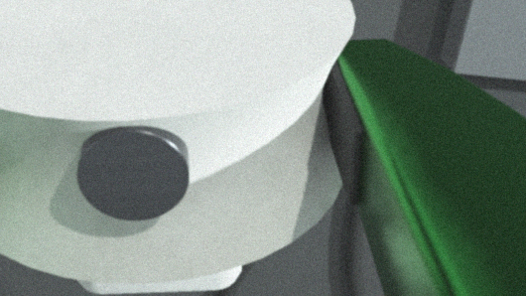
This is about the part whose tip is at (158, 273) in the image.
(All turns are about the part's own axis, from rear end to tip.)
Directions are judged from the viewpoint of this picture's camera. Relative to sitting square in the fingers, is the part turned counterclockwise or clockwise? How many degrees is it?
0 deg
